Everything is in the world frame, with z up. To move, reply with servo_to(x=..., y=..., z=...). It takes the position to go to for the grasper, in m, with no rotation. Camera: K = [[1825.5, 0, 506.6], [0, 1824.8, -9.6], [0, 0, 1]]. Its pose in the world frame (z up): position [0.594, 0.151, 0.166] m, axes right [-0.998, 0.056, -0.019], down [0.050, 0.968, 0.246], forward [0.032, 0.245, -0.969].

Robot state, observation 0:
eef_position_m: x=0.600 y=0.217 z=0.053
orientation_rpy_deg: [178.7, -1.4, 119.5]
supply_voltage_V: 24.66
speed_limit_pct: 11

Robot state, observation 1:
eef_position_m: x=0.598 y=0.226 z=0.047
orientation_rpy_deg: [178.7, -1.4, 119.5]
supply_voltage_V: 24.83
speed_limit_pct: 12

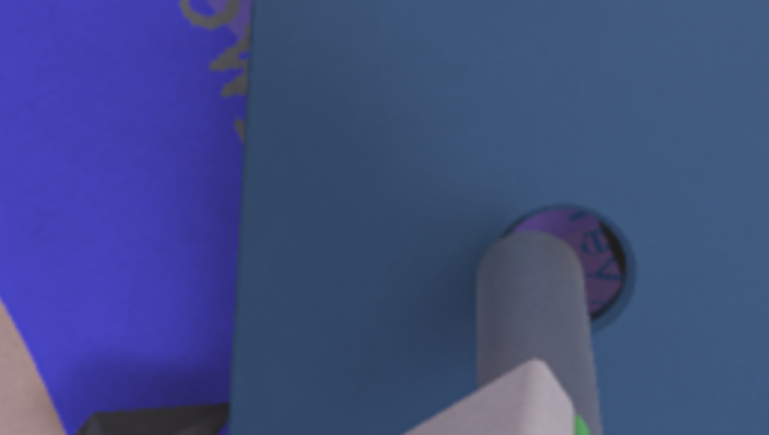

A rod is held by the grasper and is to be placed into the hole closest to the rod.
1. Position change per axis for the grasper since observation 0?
x=-0.002 y=0.009 z=-0.006
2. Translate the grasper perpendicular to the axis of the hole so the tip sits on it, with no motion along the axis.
servo_to(x=0.595, y=0.226, z=0.047)
